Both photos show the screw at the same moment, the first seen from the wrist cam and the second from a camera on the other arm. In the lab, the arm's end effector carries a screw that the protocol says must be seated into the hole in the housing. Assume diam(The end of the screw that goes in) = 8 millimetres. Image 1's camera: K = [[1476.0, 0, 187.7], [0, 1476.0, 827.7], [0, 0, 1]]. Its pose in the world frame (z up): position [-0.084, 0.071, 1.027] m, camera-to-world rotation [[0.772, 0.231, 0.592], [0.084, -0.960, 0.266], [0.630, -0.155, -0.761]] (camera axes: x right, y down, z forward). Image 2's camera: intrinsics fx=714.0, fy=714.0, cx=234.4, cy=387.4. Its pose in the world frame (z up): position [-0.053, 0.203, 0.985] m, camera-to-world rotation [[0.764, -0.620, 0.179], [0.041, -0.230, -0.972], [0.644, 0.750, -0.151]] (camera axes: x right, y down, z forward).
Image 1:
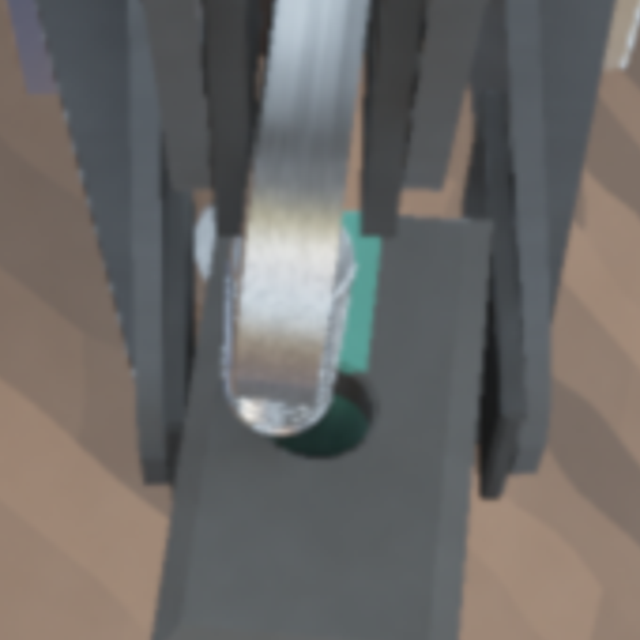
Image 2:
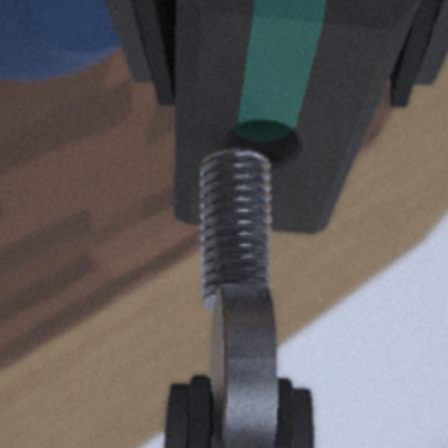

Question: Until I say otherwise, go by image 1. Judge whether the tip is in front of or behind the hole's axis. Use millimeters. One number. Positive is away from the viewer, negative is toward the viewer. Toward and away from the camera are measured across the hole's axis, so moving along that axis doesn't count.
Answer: 0.0
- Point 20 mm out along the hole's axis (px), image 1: (328, 210)
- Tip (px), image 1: (277, 386)
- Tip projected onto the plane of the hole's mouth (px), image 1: (277, 407)
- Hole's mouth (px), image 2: (261, 145)
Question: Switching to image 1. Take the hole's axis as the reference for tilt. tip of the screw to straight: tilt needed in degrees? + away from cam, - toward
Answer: -8°
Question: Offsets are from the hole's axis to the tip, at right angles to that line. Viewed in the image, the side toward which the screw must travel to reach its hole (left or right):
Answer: Right
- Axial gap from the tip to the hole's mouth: 2.5 mm
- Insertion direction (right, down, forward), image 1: [0.05, 0.34, 0.94]
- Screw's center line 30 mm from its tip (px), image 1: (307, 107)
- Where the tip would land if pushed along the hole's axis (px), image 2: (235, 144)
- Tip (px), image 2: (234, 163)
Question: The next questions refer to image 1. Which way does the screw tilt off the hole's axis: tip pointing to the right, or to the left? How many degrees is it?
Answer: Left, 3°
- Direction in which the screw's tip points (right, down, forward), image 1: [0.01, 0.20, 0.98]
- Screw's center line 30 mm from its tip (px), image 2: (238, 428)
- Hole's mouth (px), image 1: (317, 408)
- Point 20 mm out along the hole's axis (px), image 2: (256, 307)
